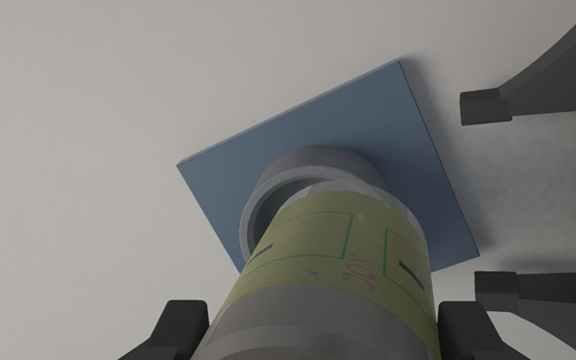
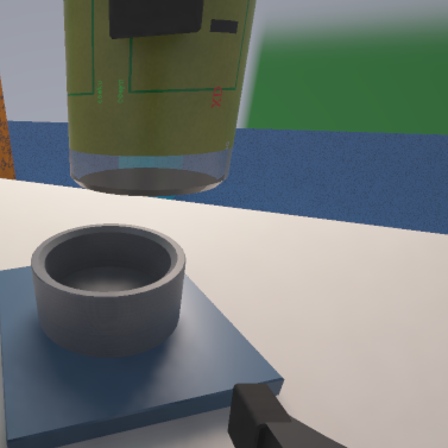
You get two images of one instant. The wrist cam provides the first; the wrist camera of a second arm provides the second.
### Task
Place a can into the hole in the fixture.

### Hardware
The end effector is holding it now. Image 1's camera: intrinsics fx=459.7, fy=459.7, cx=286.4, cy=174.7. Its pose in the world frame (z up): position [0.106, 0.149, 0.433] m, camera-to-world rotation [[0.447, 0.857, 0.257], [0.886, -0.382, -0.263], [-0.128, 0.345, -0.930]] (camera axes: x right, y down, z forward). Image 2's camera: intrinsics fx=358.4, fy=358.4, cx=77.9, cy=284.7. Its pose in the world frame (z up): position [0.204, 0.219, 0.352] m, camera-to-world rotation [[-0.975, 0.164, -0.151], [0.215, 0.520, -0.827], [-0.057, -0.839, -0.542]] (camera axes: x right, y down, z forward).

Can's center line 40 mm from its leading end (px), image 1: (324, 350)
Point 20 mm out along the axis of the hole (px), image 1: (312, 271)
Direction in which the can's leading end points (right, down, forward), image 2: [0.03, 0.89, 0.46]
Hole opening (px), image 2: (106, 253)
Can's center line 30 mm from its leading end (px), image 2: (153, 56)
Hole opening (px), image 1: (316, 241)
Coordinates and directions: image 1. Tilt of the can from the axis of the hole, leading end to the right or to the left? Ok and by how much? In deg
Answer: Right, 6 degrees
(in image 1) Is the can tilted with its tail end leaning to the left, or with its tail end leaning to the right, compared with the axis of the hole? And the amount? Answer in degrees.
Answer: Left, 6 degrees
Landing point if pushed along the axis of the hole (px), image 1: (346, 206)
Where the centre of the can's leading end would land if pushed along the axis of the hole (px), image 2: (142, 269)
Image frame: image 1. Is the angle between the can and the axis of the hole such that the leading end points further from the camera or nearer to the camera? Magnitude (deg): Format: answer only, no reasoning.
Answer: 0 degrees
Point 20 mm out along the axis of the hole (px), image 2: (105, 200)
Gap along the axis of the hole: 30.2 mm
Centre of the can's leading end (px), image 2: (146, 179)
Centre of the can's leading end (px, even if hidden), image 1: (345, 251)
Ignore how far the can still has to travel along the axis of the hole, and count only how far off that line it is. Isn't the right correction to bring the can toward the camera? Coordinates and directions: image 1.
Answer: No
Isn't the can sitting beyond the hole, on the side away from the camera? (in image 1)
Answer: No
